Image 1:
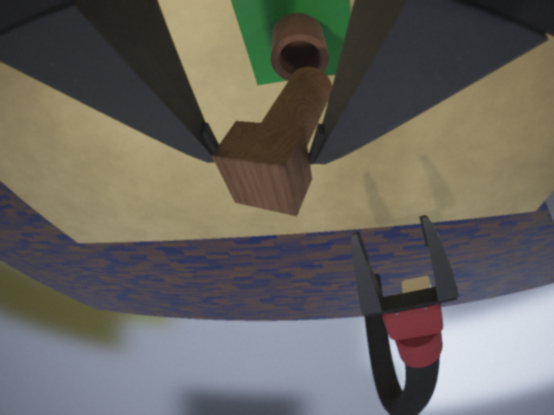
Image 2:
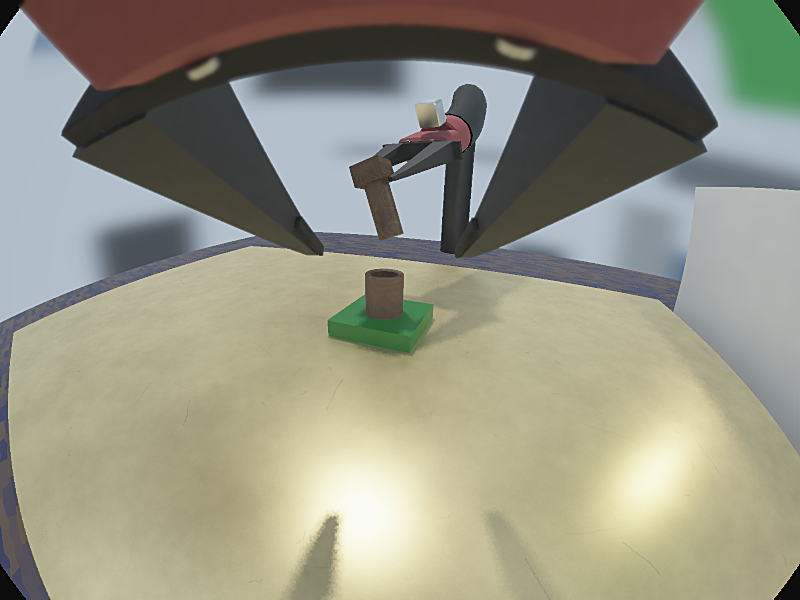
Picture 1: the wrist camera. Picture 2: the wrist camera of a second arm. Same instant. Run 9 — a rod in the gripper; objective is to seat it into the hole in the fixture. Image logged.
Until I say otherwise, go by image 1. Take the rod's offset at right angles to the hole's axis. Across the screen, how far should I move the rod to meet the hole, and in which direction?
5 mm to the left

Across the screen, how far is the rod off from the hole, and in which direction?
5 mm to the right

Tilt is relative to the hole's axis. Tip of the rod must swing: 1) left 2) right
1

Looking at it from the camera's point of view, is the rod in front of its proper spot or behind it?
front

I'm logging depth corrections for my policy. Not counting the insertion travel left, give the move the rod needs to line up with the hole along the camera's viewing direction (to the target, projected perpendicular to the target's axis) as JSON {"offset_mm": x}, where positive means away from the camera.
{"offset_mm": 3}

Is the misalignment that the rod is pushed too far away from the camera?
No
